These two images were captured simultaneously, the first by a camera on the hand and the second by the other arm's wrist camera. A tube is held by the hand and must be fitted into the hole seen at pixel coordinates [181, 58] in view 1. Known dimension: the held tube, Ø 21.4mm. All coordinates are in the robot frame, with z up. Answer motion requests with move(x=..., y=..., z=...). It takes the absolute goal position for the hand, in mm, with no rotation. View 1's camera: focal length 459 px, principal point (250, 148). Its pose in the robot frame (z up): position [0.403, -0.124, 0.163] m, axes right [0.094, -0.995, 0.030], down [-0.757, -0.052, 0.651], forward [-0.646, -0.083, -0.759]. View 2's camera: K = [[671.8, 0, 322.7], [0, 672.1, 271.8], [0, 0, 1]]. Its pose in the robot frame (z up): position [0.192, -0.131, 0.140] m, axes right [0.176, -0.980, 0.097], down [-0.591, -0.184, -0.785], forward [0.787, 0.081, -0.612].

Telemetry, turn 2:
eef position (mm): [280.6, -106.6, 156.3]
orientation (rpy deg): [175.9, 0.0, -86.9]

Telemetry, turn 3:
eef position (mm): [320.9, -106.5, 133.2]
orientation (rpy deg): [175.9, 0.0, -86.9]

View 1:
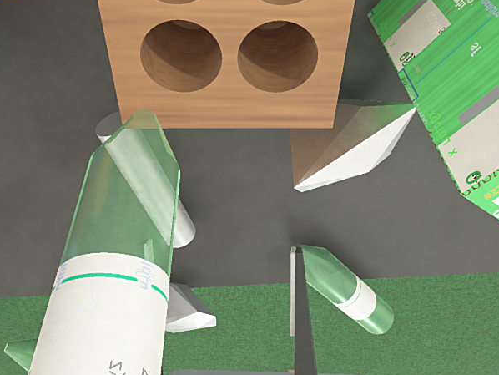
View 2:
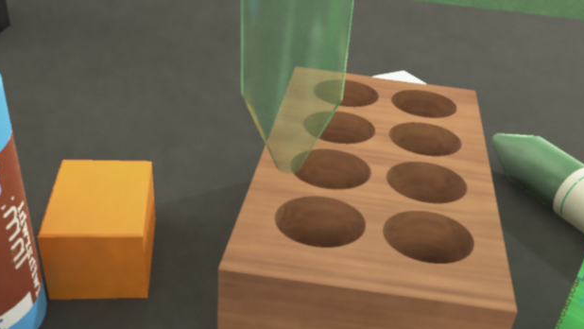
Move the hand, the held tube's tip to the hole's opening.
move(x=328.7, y=-114.5, z=115.0)
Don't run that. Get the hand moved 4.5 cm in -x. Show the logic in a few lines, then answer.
Now at [320.9, -106.5, 133.2]
Move by [-45.0, 0.0, 0.0]
x: 320.9 - 45.0 = 275.9
y: -106.5 + 0.0 = -106.5
z: 133.2 + 0.0 = 133.2
=> move(x=275.9, y=-106.5, z=133.2)
